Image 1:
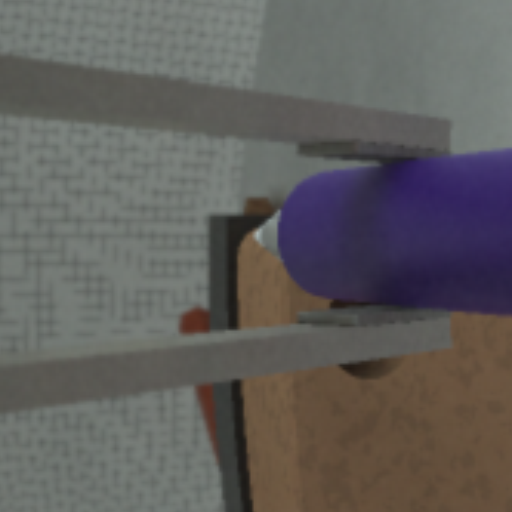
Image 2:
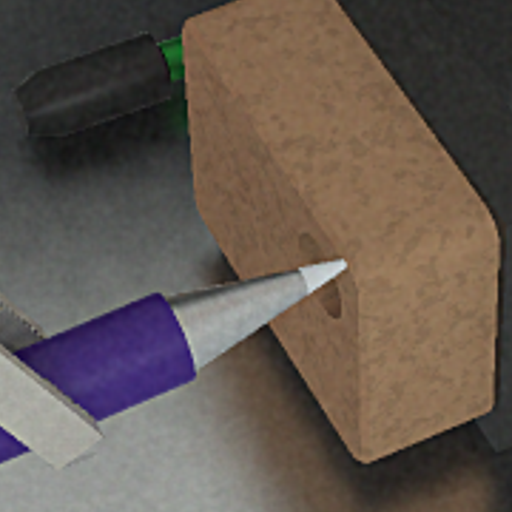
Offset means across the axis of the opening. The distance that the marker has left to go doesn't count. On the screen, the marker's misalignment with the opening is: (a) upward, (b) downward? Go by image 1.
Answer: (a) upward
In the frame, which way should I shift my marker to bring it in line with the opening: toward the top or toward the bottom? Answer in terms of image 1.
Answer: bottom
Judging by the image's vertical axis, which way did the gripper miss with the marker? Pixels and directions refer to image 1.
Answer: Up
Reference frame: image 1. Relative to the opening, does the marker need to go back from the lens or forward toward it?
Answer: Back from the lens, 24.3 mm.
